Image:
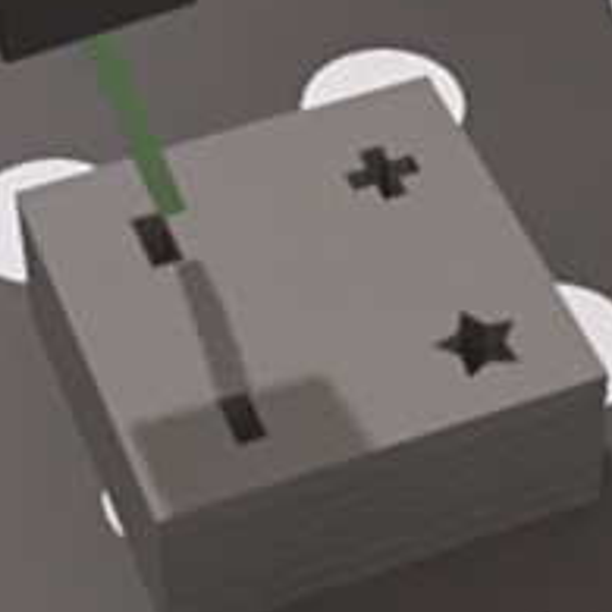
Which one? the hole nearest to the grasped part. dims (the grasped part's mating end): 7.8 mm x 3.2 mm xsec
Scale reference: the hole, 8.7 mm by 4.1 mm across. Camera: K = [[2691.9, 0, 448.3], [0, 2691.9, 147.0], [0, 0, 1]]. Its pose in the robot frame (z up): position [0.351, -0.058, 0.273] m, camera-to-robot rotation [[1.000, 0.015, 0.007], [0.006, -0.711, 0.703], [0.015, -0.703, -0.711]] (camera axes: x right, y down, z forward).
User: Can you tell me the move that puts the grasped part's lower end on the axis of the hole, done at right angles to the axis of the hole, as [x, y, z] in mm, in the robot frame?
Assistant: [-1.6, 0.8, 0.0]

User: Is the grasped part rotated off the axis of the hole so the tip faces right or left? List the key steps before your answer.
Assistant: Tip at (164, 195)
20 mm back along its center line: (116, 80)
If it were straight, that would be at (154, 77)
The difference has a component of 38.7 px left
At about 8.56 px/mm, that's 38.7 / 8.56 = 4.5 mm
Its top leans asin(4.5 / 20) = 13° that way, so its tip points right
So: Right

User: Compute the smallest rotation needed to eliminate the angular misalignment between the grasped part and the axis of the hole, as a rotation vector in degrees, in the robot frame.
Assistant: [0, 13, 0]

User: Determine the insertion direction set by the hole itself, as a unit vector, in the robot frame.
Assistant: [0.00, 0.00, -1.00]
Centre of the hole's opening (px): (157, 239)
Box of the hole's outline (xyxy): [130, 211, 183, 267]
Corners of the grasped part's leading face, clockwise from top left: (143, 181), (166, 171), (186, 209), (162, 220)
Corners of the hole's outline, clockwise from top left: (130, 220), (161, 211), (183, 258), (152, 267)
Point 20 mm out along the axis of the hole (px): (146, 125)
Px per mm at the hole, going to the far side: 5.8
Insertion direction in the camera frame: [-0.02, 0.70, 0.71]

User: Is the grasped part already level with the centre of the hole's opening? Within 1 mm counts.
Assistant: No
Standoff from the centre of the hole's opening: 8.7 mm
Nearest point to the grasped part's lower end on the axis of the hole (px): (152, 190)
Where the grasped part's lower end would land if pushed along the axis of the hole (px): (169, 243)
